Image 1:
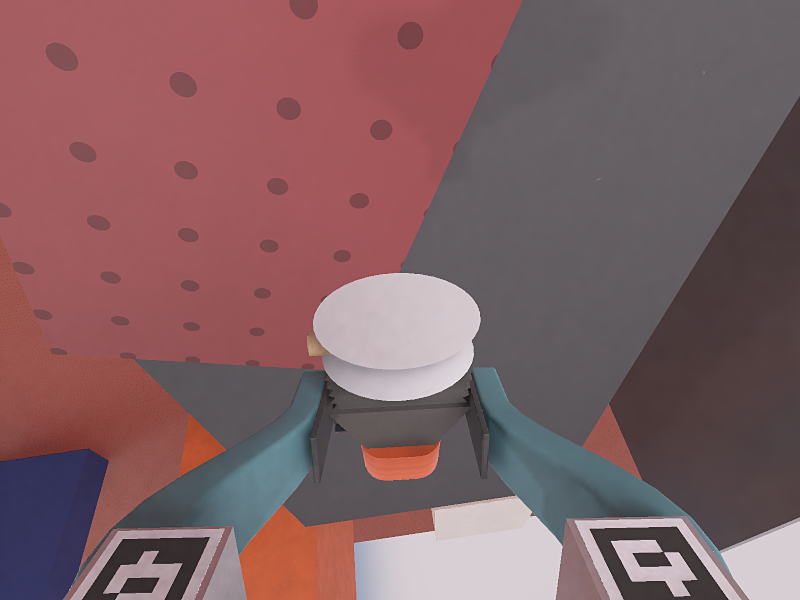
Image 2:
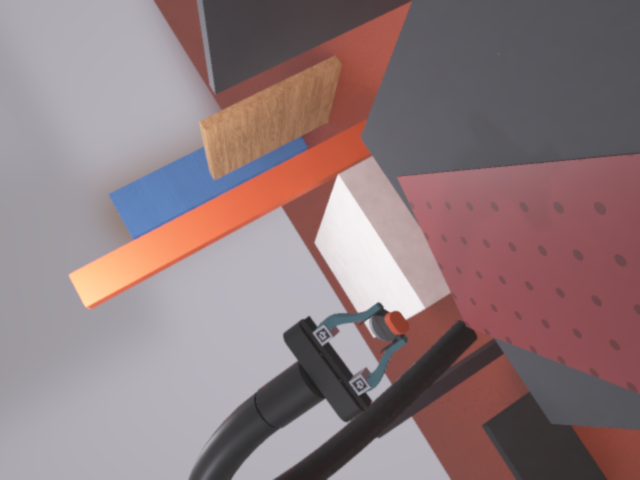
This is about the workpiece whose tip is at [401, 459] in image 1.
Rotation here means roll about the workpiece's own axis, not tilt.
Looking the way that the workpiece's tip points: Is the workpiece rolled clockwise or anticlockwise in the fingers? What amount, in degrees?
anticlockwise, 2 degrees

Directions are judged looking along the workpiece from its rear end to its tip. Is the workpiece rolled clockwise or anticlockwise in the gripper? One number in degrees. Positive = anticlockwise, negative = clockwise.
2

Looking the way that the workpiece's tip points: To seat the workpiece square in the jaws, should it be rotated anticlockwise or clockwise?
clockwise

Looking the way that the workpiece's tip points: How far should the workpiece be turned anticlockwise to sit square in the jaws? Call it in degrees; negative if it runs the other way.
-2
